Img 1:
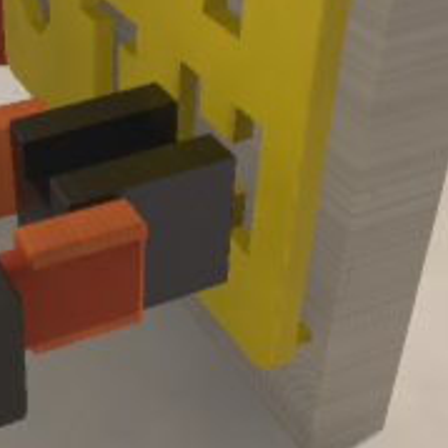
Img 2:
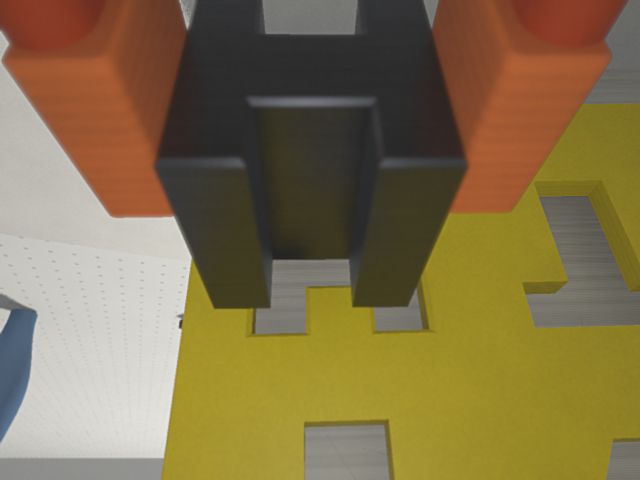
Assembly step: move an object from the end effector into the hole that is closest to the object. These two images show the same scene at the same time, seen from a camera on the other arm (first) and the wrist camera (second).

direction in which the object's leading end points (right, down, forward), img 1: [0.94, -0.25, 0.25]
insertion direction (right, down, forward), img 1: [0.93, -0.23, 0.28]
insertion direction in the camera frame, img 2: [-0.01, 0.52, 0.85]
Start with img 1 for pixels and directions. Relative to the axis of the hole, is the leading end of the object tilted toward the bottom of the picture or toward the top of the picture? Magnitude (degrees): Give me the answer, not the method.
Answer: up, 1°
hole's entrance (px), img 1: [210, 157]
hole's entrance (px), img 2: [336, 251]
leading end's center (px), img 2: [310, 230]
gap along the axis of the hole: 7.8 mm
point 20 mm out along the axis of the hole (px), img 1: [134, 177]
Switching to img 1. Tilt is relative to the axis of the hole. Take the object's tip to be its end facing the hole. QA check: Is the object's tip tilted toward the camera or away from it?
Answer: The tip is tilted 2° toward the camera.
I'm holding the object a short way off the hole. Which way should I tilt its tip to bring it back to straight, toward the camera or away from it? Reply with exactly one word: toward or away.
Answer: away
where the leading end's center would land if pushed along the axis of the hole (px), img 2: [311, 249]
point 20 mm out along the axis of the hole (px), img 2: [341, 195]
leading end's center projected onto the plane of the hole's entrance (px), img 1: [222, 171]
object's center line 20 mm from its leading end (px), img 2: [310, 160]
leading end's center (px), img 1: [193, 179]
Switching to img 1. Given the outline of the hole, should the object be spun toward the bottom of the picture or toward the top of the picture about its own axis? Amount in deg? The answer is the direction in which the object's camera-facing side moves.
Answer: up, 1°
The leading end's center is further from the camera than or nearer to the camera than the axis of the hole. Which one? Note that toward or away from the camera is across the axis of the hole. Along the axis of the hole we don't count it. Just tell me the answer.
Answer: nearer
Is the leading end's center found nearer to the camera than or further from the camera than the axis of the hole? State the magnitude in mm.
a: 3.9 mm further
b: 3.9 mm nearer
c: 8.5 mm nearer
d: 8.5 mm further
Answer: b
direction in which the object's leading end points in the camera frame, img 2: [-0.02, 0.55, 0.84]
